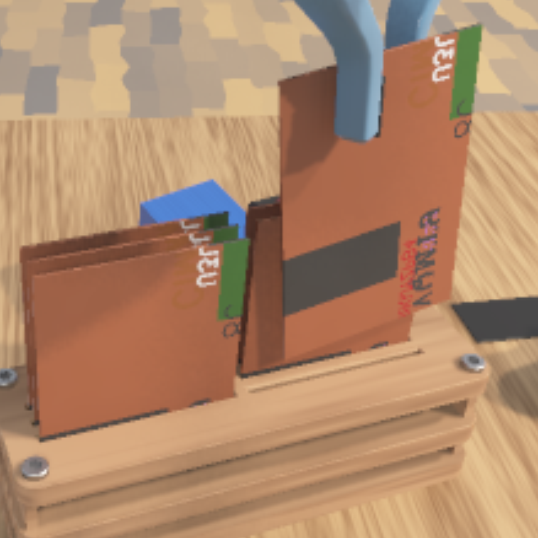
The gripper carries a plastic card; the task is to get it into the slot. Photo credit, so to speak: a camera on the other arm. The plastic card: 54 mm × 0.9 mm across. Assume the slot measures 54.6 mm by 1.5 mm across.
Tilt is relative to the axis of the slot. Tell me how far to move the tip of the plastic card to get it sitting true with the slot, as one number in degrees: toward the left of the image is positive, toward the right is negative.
6°
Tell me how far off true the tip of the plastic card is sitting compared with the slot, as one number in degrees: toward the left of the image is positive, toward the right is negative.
-6°
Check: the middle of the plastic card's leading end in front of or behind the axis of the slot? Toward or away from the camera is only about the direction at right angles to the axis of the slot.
Behind
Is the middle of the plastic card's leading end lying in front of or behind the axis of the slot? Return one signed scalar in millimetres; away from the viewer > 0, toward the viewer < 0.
+8.6
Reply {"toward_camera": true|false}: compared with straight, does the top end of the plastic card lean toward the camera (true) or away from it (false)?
{"toward_camera": true}
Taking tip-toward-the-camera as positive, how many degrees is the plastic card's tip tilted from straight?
-5 degrees
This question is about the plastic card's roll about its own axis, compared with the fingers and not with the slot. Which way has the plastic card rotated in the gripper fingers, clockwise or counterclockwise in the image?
Clockwise
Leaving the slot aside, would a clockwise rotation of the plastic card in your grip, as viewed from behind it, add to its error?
Yes
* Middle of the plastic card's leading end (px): (368, 328)
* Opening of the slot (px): (336, 369)
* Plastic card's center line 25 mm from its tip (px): (372, 259)
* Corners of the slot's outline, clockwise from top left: (250, 387), (415, 349), (418, 352), (253, 391)
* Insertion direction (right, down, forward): [-0.03, 0.83, 0.56]
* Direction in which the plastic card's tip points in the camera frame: [0.10, 0.80, 0.60]
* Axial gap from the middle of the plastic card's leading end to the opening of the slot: 10.2 mm
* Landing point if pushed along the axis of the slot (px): (363, 355)
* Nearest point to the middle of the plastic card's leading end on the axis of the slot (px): (341, 342)
